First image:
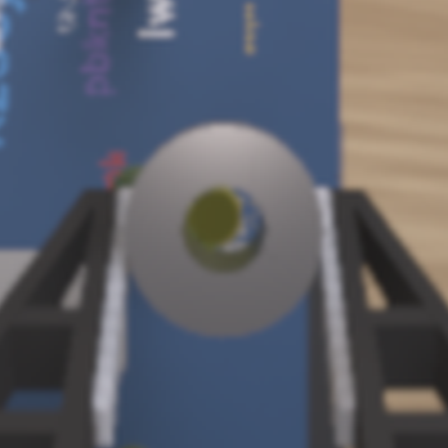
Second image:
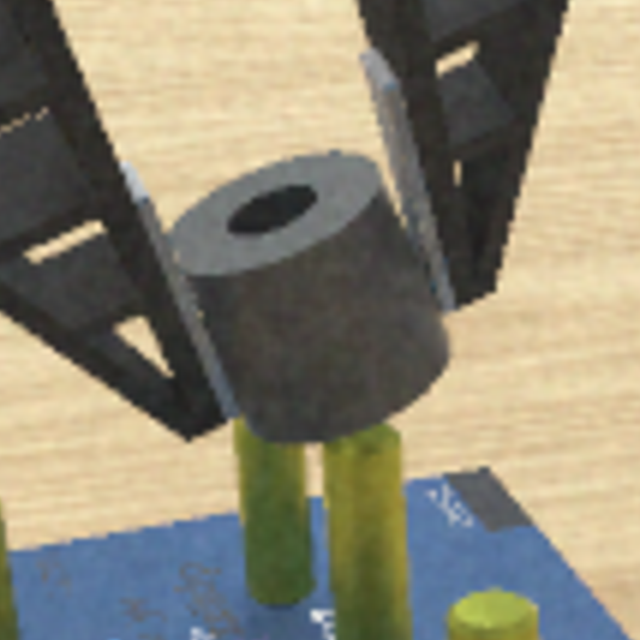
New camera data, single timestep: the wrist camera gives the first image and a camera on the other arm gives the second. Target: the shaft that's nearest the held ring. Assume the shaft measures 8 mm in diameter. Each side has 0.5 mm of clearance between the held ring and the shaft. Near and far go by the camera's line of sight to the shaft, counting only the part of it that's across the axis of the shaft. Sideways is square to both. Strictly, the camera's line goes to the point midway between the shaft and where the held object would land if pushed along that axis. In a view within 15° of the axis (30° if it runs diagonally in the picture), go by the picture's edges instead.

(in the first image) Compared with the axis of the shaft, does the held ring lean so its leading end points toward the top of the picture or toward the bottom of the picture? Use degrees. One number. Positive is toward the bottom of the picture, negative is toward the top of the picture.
-5
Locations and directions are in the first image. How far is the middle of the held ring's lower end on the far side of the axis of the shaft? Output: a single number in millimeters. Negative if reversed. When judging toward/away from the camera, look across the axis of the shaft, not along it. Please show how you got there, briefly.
The first image: leading end at (223, 212), shaft at (214, 216)
The second image: leading end at (349, 381), shaft at (360, 432)
Let g be the gap along the axis, d the offset away from the first image's camera, and s the offset downward in the first image
s ≈ -0.8 mm
In the first image it looks 0.9 mm out along the axis: 0.33 g + 0.94 d + 0.01 s = 0.9
In the second image it looks 5.0 mm out along the axis: 0.91 g - 0.01 d - 0.42 s = 5.0
Solving: g = 5.1 mm, d = -0.8 mm
Answer: -0.8
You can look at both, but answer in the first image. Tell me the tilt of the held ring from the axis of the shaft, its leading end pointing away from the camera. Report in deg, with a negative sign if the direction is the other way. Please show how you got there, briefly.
Leading end at (223, 212)
10 mm back along its center line: (223, 220)
If it were straight, that would be at (252, 220)
The difference has a component of 25.6 px nearer to the camera
At about 8.26 px/mm, that's 25.6 / 8.26 = 3.1 mm
Its back end leans asin(3.1 / 10) = 18° that way, so its leading end points further from the camera
Answer: 18
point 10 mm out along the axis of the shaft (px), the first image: (241, 224)
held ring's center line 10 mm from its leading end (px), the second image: (310, 295)
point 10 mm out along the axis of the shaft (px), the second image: (354, 338)
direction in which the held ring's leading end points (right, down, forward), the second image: [0.27, 0.78, 0.57]
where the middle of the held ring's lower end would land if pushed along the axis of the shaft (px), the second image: (352, 429)
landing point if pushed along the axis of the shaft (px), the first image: (210, 208)
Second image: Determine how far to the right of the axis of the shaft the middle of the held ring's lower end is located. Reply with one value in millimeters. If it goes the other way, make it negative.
-0.8
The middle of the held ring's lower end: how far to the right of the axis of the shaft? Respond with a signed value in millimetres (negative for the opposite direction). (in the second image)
-0.8
